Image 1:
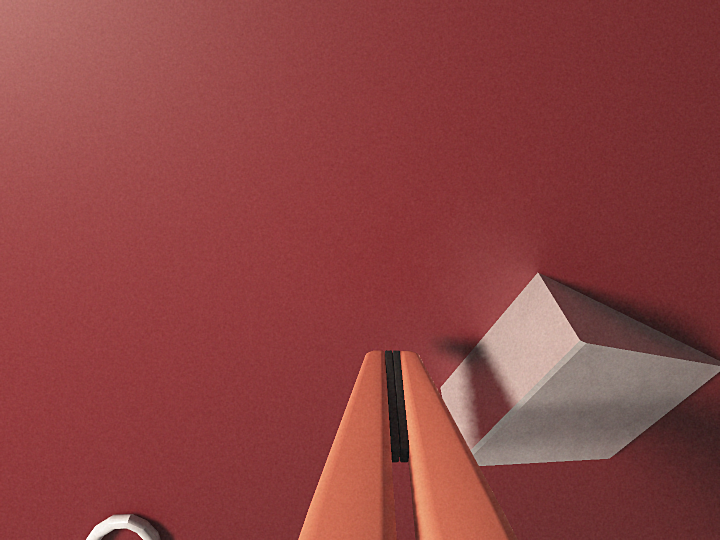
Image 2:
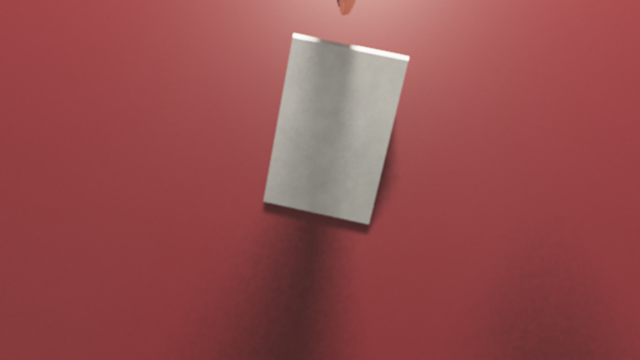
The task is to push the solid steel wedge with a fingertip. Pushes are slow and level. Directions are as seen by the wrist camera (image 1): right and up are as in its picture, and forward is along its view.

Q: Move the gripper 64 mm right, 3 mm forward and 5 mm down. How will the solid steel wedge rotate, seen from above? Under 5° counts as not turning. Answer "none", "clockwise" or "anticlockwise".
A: clockwise
